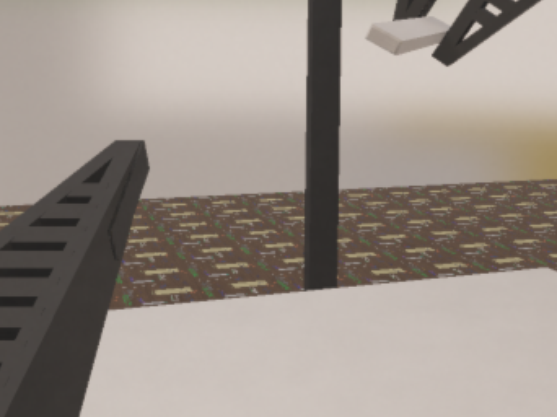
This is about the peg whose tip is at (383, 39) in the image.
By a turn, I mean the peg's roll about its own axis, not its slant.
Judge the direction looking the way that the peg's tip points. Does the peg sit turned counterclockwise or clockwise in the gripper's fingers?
Clockwise

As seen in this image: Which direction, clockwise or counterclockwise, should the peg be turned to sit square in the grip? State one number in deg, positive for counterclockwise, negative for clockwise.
-6

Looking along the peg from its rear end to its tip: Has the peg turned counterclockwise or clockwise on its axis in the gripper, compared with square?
Clockwise

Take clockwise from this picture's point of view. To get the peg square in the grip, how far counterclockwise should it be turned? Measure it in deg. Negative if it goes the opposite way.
-6
